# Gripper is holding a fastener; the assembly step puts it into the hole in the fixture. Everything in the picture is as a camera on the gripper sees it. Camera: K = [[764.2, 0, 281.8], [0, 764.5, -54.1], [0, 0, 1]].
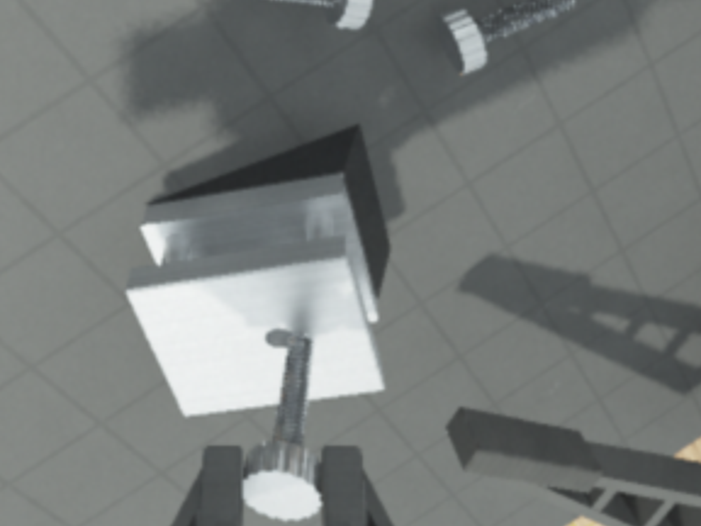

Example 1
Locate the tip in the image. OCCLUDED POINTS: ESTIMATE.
(301, 341)
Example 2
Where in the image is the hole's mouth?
(279, 338)
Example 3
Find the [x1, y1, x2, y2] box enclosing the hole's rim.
[264, 328, 294, 348]
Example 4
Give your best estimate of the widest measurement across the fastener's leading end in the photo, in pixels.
27 px
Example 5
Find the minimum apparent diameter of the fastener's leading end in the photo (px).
18 px
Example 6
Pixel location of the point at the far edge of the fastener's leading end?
(301, 350)
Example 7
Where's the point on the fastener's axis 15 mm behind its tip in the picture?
(289, 426)
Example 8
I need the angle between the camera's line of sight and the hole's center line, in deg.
53°
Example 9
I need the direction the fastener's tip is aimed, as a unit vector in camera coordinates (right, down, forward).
[0.14, -0.44, 0.88]
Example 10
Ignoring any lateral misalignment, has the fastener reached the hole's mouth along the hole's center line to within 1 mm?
yes
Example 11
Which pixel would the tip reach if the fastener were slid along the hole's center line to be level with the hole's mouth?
(301, 339)
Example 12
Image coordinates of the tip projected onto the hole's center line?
(279, 340)
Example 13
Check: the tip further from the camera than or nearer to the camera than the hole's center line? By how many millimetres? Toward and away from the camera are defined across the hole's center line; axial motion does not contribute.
further, 0.1 mm
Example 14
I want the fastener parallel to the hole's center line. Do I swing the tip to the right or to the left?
left
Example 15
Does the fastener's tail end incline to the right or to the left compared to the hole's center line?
left
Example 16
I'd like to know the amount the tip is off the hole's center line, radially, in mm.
3.9 mm
